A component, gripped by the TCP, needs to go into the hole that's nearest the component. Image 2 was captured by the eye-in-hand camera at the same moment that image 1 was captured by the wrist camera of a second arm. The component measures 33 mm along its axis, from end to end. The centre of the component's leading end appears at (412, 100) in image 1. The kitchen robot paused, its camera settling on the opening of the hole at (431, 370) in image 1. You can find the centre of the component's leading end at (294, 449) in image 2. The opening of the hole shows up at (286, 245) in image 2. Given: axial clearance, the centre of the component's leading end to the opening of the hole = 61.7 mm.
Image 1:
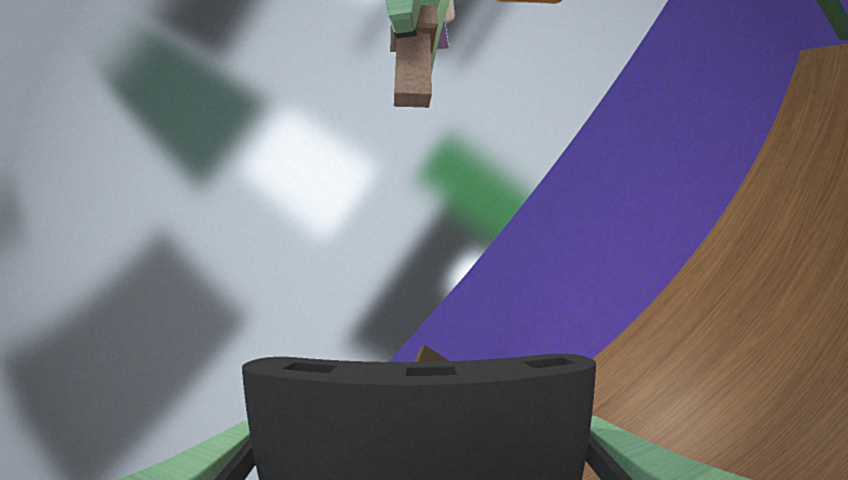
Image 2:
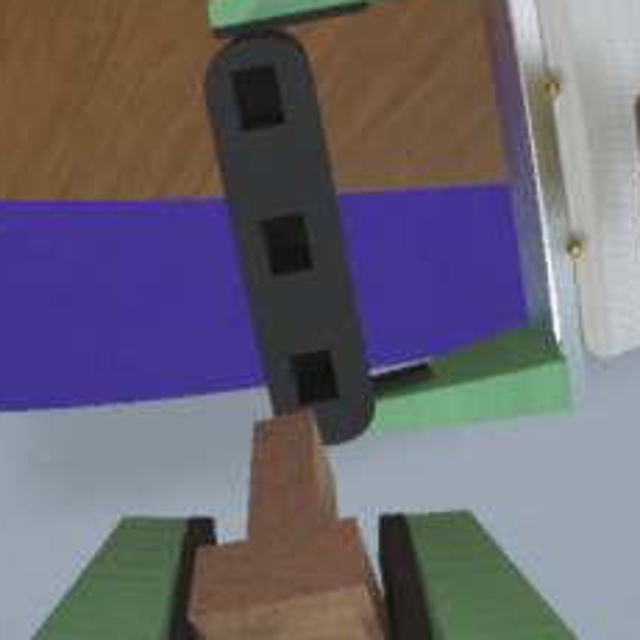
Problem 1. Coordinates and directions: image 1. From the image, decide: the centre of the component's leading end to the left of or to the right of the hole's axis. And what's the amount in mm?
4 mm left
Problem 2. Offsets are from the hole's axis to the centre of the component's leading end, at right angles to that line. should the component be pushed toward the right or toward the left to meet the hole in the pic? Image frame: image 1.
toward the right
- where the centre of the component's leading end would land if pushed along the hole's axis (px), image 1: (413, 371)
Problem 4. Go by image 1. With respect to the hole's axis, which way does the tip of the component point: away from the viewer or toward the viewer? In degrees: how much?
0.0°
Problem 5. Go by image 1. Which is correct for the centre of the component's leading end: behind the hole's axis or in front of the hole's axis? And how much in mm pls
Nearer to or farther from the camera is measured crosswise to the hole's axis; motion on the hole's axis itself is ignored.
0 mm
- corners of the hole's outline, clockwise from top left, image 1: (407, 366), (454, 365), (458, 374), (406, 375)
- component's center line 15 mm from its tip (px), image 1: (412, 57)
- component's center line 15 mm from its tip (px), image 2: (296, 532)
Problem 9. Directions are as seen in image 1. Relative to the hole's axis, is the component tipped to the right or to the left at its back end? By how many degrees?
0.0°
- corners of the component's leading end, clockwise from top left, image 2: (253, 421), (311, 407), (334, 476), (278, 489)
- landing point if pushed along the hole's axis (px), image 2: (290, 265)
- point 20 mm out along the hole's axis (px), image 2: (286, 284)
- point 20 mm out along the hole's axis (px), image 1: (430, 274)
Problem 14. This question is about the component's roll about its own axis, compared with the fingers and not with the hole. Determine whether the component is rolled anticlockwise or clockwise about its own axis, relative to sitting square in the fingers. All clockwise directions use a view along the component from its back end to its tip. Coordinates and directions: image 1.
anticlockwise
